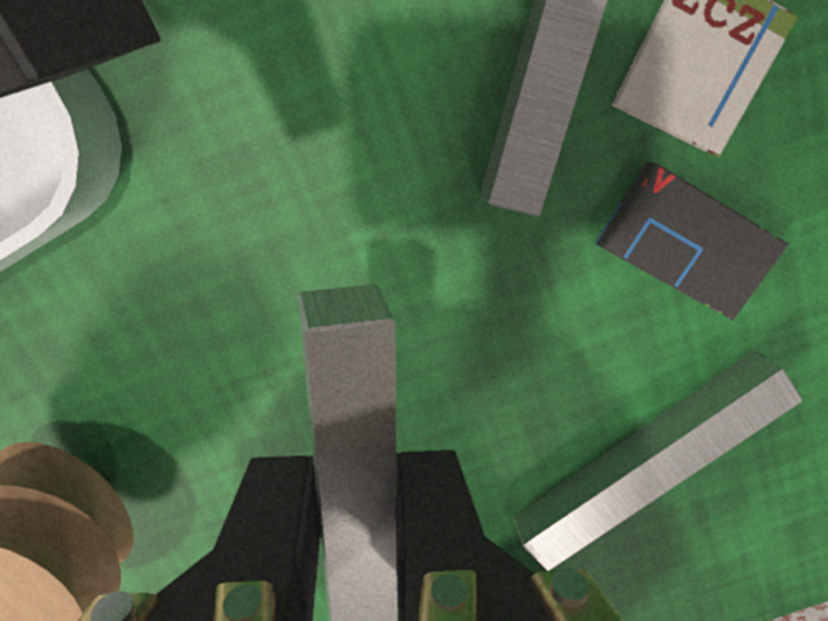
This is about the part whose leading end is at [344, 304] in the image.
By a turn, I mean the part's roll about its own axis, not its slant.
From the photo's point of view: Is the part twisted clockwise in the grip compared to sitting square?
No

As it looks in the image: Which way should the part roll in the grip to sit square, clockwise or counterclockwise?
Clockwise
